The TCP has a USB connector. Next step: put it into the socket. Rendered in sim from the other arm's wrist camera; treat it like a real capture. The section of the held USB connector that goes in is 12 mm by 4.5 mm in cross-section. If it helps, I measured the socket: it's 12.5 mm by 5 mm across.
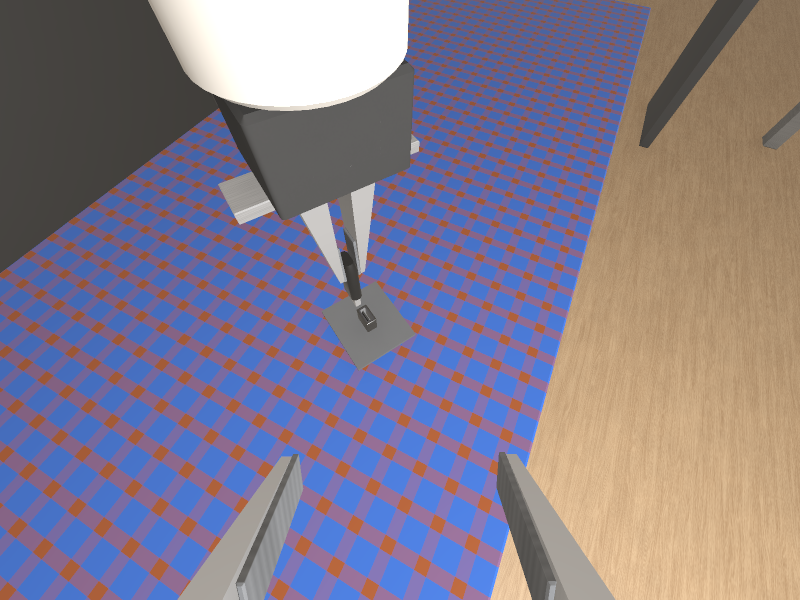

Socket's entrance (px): [366, 314]
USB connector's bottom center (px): [354, 299]
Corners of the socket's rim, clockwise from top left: [359, 310], [365, 307], [372, 318], [367, 321]
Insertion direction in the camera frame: [-0.02, 0.49, 0.87]
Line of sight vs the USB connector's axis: 30 deg
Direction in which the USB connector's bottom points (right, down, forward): [-0.02, 0.49, 0.87]
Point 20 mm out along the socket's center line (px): [364, 303]
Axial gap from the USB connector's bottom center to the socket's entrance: 33.7 mm
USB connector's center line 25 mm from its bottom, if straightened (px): [351, 281]
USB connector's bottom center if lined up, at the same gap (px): [362, 294]
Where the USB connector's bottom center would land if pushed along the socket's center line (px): [359, 319]

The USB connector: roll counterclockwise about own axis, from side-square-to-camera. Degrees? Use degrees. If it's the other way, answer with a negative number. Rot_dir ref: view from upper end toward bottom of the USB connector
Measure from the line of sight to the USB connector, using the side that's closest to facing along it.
18

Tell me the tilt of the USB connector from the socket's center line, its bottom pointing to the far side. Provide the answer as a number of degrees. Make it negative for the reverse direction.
0

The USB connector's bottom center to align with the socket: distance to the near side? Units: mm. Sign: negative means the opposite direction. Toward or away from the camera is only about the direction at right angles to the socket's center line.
-3.1

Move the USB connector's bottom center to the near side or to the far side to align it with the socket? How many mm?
Far side, 3.1 mm
